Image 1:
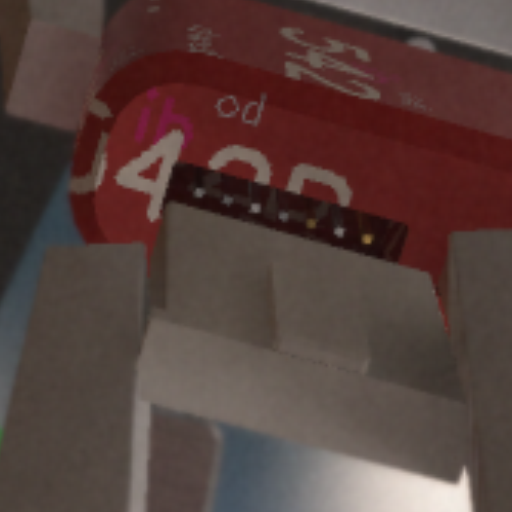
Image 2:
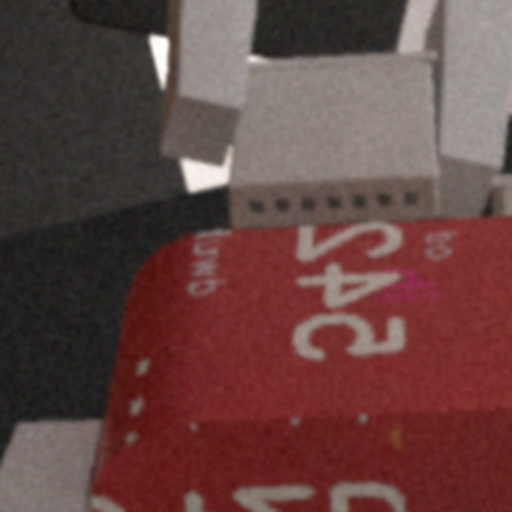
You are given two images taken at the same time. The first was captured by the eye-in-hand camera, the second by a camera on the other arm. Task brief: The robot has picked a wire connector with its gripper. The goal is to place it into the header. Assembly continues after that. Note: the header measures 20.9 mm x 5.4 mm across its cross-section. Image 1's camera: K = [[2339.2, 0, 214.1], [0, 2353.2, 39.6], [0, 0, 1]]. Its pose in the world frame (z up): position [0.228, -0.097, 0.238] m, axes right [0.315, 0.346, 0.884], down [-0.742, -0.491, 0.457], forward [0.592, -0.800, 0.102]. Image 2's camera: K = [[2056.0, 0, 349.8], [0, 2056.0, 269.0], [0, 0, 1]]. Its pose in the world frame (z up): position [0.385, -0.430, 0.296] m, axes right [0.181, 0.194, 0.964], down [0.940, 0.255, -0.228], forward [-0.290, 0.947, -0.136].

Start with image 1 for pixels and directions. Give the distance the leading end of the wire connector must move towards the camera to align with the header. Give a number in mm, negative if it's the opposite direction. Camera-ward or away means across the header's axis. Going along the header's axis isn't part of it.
-4
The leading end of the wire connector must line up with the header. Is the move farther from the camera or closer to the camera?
Farther
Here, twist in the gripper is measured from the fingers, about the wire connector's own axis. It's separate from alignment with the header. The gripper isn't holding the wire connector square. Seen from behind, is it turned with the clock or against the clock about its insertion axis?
It's turned with the clock.
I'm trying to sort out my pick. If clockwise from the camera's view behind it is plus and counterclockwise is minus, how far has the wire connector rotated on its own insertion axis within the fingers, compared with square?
19°
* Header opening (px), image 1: [284, 221]
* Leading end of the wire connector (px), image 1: [290, 267]
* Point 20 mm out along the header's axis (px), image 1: [293, 301]
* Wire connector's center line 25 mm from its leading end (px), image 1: [305, 392]
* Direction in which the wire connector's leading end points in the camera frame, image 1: [-0.01, -0.23, 0.97]
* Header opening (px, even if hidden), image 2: [344, 303]
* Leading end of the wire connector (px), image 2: [333, 202]
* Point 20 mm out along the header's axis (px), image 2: [346, 187]
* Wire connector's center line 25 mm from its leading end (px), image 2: [336, 86]
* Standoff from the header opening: 24 mm
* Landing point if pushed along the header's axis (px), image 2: [329, 340]
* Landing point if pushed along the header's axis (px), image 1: [279, 174]
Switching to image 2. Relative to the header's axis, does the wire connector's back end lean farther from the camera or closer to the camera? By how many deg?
0°
